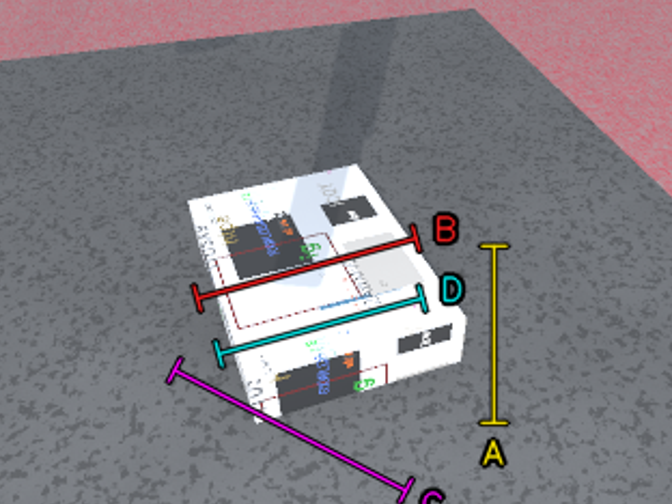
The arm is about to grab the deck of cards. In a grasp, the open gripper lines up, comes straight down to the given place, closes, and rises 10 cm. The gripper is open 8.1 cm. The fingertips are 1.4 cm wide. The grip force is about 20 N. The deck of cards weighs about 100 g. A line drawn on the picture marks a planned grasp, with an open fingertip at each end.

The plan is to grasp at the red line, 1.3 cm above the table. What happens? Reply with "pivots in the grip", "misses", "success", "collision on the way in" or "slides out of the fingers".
success
